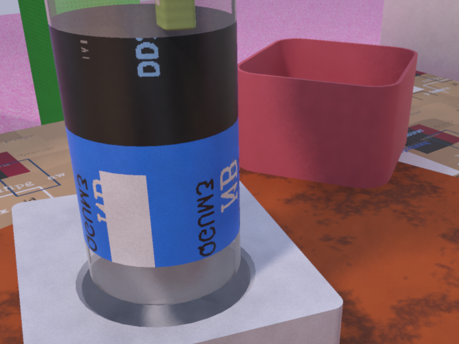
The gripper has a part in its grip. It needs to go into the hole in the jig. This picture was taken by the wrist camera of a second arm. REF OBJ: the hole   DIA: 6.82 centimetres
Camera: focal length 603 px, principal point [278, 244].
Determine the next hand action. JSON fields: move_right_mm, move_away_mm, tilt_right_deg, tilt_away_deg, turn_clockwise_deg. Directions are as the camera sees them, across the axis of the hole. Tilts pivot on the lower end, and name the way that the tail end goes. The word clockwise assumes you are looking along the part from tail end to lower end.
{"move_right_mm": 0.0, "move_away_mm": 0.0, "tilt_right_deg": 0, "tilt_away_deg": 0, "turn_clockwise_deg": 0}
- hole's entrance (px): [167, 272]
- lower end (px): [166, 264]
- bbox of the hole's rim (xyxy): [80, 231, 250, 323]
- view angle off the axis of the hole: 57°
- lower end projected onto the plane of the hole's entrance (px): [167, 272]
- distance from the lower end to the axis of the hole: 0.0 mm
